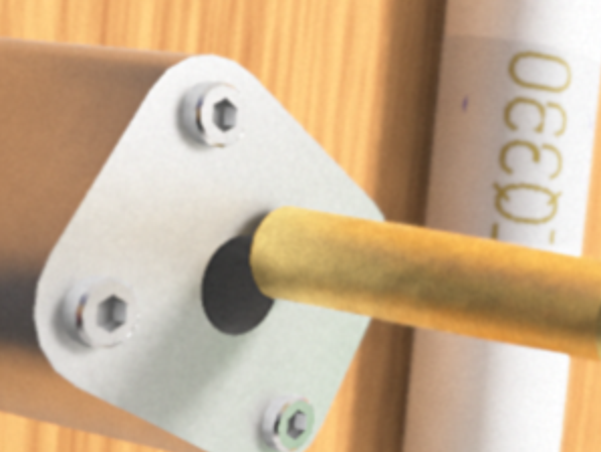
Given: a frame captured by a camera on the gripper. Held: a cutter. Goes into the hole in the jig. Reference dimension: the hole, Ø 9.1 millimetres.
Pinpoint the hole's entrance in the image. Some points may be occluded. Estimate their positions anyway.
(241, 285)

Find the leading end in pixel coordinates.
(276, 250)

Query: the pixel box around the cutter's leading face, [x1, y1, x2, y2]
[249, 213, 300, 287]

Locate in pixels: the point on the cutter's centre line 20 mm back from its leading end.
(472, 286)

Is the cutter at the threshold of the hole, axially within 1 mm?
Yes

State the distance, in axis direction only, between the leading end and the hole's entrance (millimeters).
0.4

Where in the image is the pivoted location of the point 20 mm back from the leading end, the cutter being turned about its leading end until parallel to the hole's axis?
(464, 279)

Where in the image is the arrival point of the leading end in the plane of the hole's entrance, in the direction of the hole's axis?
(272, 250)

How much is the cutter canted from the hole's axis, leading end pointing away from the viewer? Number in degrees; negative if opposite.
-5

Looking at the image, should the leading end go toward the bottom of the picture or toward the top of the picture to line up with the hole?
Down

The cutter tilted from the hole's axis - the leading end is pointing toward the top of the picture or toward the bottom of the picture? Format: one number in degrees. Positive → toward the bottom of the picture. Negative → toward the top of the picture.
-1

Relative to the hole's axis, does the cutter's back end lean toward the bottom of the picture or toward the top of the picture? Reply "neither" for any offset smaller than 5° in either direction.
neither

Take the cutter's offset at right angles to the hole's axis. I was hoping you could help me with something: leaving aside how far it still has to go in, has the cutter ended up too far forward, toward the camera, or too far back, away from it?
back

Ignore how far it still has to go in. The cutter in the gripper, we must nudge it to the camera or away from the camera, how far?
To the camera, 3.0 mm.
